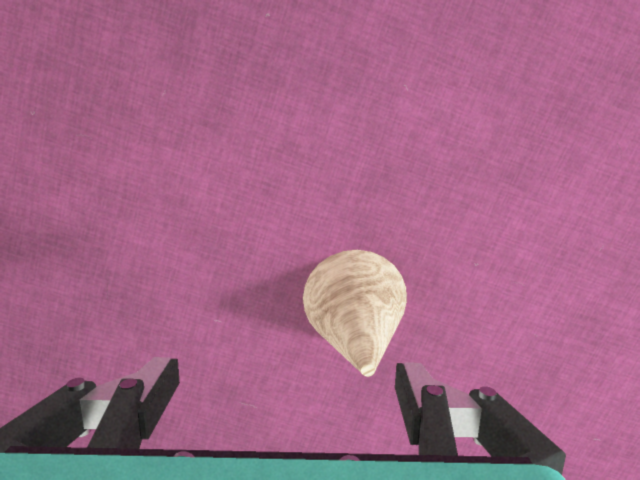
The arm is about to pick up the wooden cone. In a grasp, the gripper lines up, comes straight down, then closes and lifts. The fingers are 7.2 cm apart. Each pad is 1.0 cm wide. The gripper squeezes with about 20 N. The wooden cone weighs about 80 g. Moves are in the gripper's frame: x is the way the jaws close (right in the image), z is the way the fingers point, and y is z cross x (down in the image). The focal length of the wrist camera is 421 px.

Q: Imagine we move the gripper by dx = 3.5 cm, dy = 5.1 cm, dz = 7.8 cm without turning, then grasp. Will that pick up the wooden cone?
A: No
